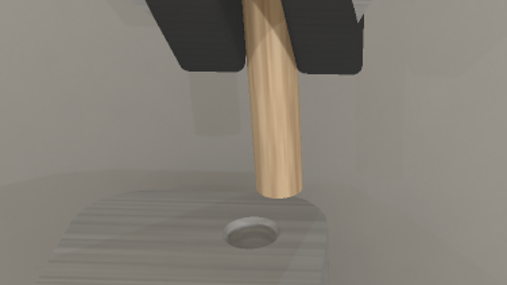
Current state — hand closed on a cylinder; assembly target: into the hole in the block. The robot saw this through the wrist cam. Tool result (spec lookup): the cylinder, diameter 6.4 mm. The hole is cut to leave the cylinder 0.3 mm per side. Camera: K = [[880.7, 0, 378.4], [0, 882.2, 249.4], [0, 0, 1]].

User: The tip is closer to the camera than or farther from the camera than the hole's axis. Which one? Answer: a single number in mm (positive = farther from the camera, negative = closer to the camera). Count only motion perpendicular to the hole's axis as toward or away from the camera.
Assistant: -3.0

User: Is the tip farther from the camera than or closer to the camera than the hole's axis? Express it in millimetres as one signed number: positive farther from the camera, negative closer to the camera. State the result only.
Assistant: -3.0

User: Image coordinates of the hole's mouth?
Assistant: (251, 232)

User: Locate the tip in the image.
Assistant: (279, 186)

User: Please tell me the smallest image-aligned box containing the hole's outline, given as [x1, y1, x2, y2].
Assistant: [226, 219, 275, 246]

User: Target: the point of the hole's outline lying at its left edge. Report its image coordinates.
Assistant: (226, 234)

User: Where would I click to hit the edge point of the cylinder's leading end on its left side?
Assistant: (256, 187)

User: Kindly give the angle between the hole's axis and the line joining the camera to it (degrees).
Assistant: 57 degrees

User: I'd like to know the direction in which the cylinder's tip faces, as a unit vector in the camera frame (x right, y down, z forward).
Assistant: [-0.01, 0.83, 0.56]

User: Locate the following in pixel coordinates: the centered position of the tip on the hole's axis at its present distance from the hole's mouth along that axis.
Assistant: (247, 177)

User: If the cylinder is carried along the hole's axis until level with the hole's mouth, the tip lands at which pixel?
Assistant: (283, 241)
